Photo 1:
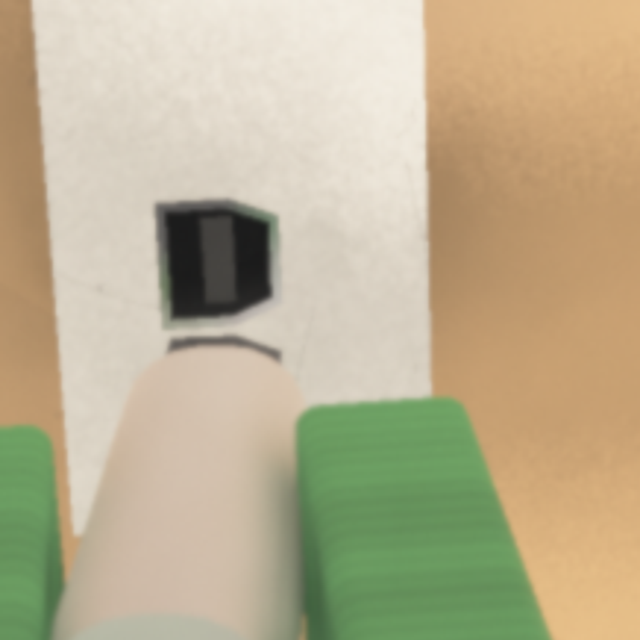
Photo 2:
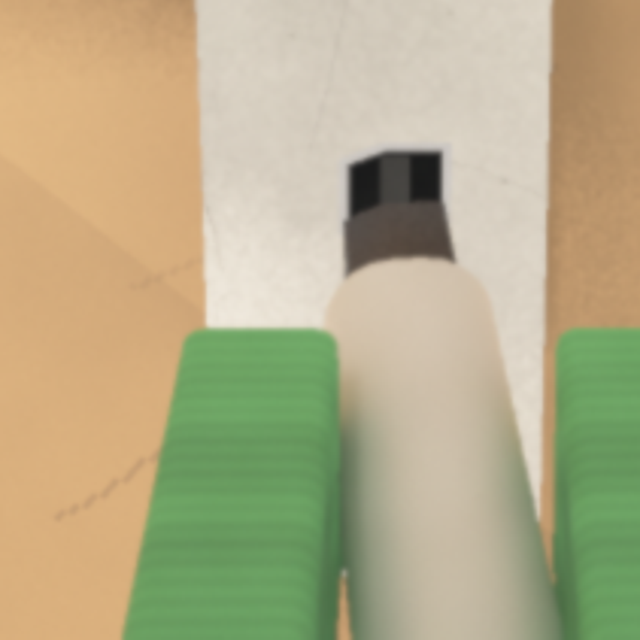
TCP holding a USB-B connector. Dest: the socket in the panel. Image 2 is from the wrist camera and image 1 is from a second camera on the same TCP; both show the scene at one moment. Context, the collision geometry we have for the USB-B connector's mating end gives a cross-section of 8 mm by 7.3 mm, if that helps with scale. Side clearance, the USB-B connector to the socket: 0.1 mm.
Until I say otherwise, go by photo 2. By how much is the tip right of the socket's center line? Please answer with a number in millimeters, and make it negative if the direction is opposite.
0
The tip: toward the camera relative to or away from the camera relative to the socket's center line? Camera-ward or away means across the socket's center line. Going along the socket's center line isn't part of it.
Toward
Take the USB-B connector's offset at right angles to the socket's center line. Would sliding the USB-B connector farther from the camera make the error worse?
No
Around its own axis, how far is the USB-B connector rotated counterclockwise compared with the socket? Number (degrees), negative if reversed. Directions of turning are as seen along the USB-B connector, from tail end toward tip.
0
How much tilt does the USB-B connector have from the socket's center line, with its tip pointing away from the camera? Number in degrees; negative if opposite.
-2
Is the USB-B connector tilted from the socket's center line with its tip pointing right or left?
Left
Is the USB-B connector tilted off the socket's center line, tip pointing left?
Yes
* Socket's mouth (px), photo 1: (219, 263)
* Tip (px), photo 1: (229, 392)
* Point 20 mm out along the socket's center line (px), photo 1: (232, 353)
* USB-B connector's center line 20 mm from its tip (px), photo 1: (209, 496)
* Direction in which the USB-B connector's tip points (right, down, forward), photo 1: [0.07, -0.30, 0.95]
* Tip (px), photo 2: (393, 250)
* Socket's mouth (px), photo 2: (394, 197)
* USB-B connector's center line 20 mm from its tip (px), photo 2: (418, 410)
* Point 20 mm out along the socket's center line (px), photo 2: (389, 327)
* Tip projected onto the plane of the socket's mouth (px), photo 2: (397, 150)
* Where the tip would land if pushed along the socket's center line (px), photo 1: (218, 316)
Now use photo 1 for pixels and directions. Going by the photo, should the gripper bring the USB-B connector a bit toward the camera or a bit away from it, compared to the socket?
A bit toward the camera, 4 mm.
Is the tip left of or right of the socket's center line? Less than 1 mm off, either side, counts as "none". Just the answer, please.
none
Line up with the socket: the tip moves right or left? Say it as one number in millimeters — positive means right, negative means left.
+1
